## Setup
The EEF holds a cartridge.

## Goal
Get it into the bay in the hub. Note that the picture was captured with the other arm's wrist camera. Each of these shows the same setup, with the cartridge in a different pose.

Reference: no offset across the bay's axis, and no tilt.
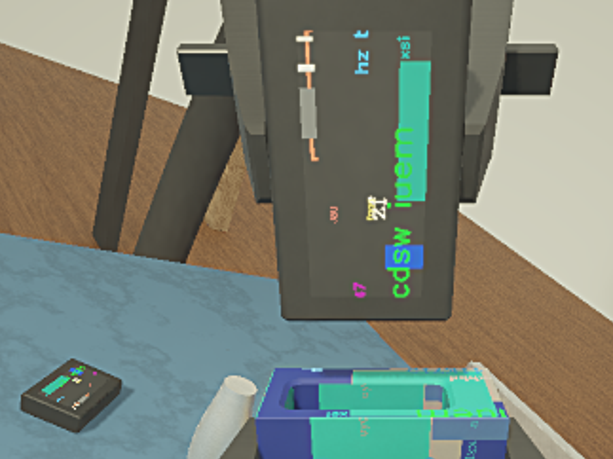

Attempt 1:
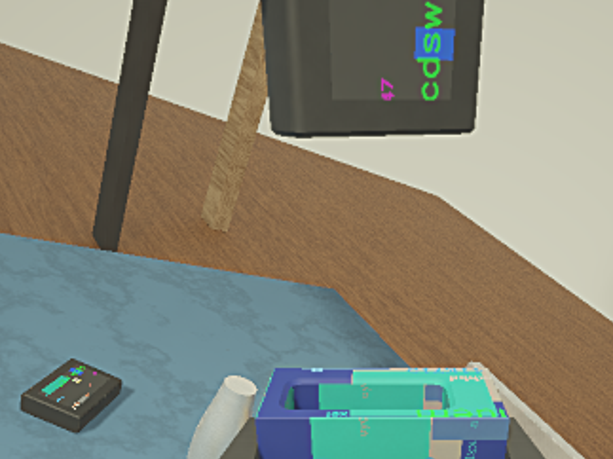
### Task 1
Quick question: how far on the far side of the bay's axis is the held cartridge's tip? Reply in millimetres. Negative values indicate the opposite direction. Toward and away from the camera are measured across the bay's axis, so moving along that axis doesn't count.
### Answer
-5.6

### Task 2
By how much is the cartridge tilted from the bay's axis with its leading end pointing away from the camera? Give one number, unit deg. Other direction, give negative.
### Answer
0

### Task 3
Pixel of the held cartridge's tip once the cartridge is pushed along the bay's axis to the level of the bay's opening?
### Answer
(375, 404)

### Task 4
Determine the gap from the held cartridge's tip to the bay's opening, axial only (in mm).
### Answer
50.0
